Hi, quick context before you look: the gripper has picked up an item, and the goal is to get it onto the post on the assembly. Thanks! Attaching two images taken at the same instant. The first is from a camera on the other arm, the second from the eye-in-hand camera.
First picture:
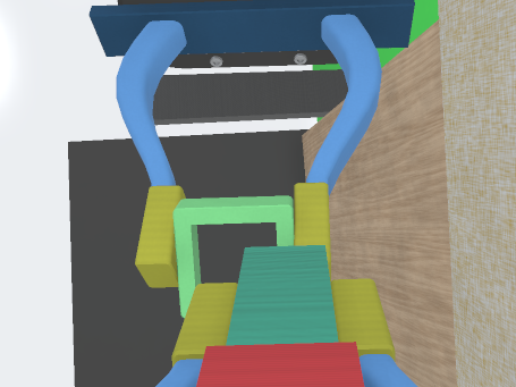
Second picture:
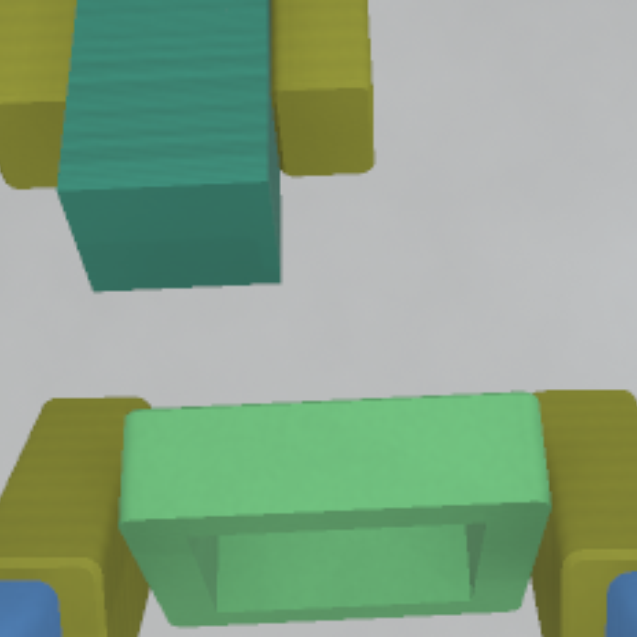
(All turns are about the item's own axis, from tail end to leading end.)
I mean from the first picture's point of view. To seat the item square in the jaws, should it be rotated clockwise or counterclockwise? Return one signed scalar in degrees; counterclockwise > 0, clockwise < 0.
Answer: -0.1
